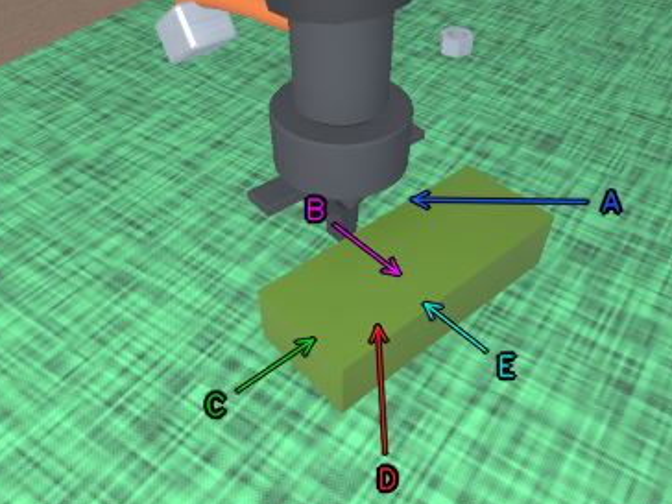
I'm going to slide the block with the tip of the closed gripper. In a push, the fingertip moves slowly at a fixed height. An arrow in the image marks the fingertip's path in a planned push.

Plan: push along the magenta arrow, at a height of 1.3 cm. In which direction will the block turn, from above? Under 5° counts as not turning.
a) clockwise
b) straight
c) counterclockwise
b
